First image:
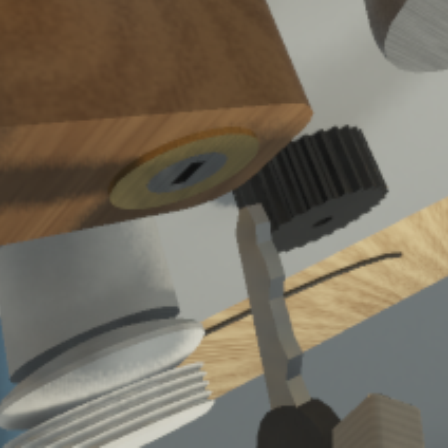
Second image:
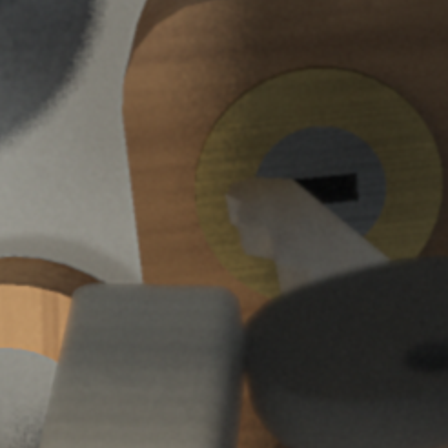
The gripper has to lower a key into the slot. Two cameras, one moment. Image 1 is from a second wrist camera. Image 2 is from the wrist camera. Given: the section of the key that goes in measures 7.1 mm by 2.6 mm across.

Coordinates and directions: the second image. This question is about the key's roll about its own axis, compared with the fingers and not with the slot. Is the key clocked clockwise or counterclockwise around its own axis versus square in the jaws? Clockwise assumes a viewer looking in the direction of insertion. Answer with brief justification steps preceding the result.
Across its leading end, its midline runs from (234, 196) to (257, 191)
Square in the fingers, that would run from (234, 195) to (257, 193)
So it's rolled about 8° counterclockwise
Answer: counterclockwise
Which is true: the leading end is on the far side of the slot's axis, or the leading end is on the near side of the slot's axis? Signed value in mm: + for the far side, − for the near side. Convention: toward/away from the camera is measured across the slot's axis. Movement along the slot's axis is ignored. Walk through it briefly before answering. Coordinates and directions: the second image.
The second image: leading end at (245, 194), slot at (320, 190)
The first image: leading end at (250, 206), slot at (187, 172)
Let g be the gap along the axis, d the offset away from the second image's camera, and s the offset to the right in the second image
s ≈ -6.8 mm
In the second image it looks -1.8 mm out along the axis: 0.32 g + 0.94 d + 0.08 s = -1.8
In the first image it looks 8.2 mm out along the axis: 0.94 g - 0.14 d + 0.3 s = 8.2
Solving: g = 10.2 mm, d = -4.8 mm
Answer: -4.8
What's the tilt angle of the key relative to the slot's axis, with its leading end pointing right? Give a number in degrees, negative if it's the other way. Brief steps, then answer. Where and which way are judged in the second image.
Leading end at (245, 194)
30 mm back along its center line: (365, 310)
If it were straight, that would be at (266, 334)
The difference has a component of 101.6 px right
At about 15.21 px/mm, that's 101.6 / 15.21 = 6.7 mm
Its back end leans asin(6.7 / 30) = 13° that way, so its leading end points left
Answer: -13
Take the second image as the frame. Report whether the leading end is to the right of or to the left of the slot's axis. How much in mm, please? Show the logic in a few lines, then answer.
Leading end at (245, 194), slot at (320, 190)
Gap along the axis ≈ 10.1 mm
Pushed straight in, it lands at (241, 162)
Its miss has a component of 70.3 px left
Scale that way ≈ 10.29 px/mm
Offset = 70.3 / 10.29 = 6.8 mm
Answer: 6.8 mm left
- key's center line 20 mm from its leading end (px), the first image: (280, 347)
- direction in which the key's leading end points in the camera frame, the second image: [-0.36, -0.22, 0.91]
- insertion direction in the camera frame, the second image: [-0.14, -0.27, 0.95]
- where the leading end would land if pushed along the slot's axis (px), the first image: (229, 147)
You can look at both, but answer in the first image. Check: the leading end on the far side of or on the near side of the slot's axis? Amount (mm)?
3.8 mm to the near side
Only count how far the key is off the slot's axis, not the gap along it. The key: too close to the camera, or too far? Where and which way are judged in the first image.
Too close
